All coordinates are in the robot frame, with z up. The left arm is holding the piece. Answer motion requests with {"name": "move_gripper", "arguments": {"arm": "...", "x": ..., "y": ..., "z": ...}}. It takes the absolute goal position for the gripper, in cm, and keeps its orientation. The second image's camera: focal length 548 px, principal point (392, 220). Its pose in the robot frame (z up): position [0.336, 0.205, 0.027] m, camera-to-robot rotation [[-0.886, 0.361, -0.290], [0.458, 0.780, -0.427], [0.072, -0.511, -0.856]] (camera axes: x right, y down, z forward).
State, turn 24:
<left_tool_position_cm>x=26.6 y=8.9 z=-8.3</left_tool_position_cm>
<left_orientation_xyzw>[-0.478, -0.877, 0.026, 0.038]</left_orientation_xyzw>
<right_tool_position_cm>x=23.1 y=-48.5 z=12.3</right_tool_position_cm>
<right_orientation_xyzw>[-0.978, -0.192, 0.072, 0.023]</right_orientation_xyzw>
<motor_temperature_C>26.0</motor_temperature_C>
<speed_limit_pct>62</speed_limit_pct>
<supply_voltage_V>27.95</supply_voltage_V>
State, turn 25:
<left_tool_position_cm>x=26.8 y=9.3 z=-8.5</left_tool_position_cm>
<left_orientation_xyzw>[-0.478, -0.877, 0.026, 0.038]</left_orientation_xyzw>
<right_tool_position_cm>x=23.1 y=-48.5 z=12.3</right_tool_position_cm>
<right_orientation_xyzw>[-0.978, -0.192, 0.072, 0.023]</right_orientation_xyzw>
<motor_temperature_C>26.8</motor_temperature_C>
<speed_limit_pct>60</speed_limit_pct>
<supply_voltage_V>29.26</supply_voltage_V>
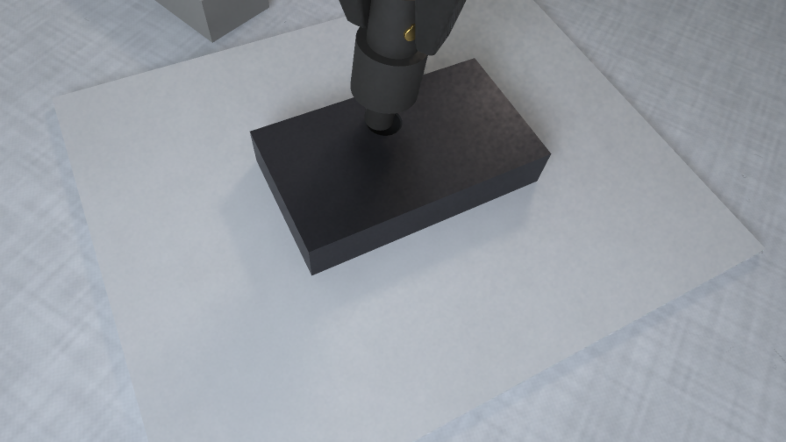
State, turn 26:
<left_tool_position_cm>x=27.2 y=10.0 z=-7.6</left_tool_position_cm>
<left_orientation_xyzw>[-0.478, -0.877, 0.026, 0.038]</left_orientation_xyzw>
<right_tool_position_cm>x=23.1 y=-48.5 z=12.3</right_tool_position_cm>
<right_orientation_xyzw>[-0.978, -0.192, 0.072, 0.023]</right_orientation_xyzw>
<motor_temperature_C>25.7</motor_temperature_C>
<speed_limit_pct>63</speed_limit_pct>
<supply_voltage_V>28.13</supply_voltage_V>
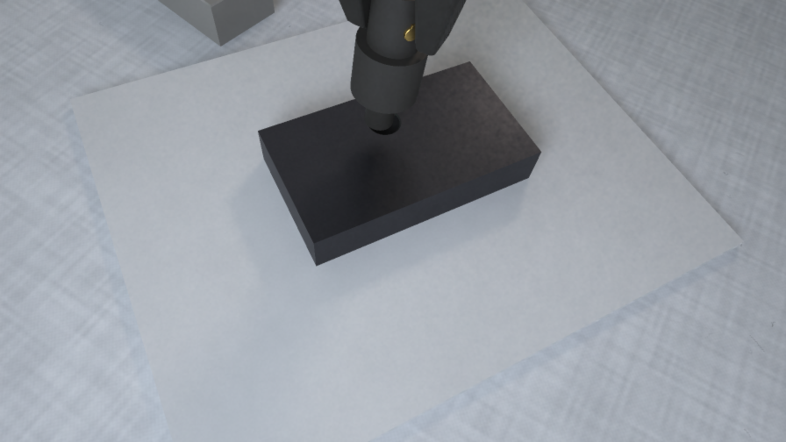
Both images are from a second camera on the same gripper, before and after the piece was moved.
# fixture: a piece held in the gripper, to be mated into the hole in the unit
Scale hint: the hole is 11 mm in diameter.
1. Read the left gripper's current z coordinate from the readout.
-7.6

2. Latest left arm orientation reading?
[-0.478, -0.877, 0.026, 0.038]

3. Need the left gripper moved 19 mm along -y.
{"name": "move_gripper", "arguments": {"arm": "left", "x": 27.2, "y": 8.1, "z": -7.6}}
